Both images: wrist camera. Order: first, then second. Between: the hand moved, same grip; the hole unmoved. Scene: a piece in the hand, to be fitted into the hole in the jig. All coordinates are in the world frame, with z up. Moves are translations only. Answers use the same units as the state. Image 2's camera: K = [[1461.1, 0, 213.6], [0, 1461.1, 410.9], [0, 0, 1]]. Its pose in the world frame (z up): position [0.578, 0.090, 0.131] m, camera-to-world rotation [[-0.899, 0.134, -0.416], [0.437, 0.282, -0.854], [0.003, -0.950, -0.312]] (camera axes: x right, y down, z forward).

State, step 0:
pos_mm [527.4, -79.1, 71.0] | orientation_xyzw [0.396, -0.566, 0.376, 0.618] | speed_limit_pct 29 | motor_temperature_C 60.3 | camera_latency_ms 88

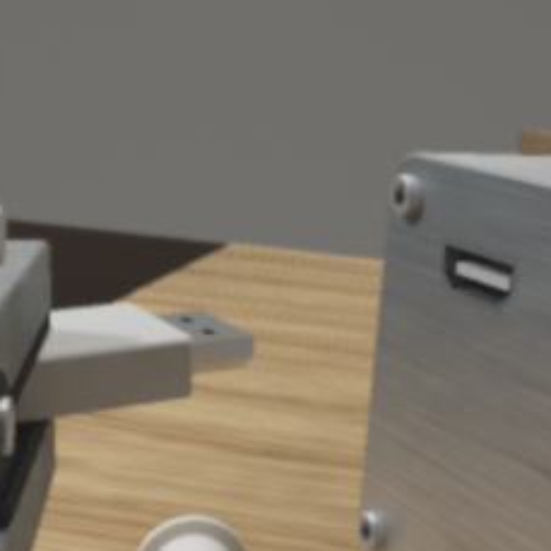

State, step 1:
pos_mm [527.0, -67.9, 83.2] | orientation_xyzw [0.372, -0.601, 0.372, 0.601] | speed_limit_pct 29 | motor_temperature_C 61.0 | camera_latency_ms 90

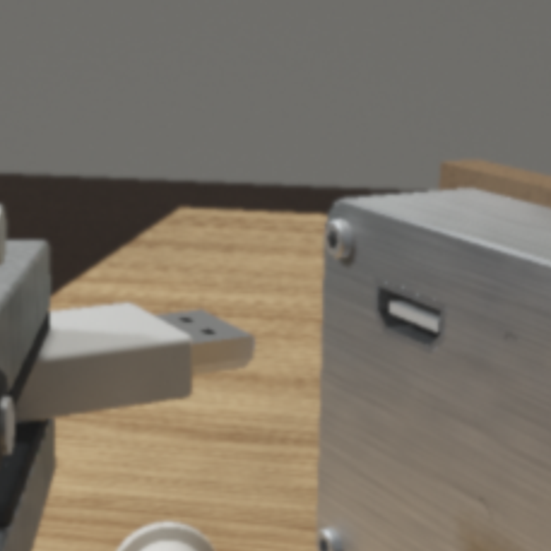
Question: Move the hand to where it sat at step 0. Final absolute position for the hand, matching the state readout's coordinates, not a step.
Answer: [527.4, -79.1, 71.0]
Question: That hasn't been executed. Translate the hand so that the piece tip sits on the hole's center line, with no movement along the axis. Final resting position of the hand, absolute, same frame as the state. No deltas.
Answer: [527.0, -68.0, 83.1]
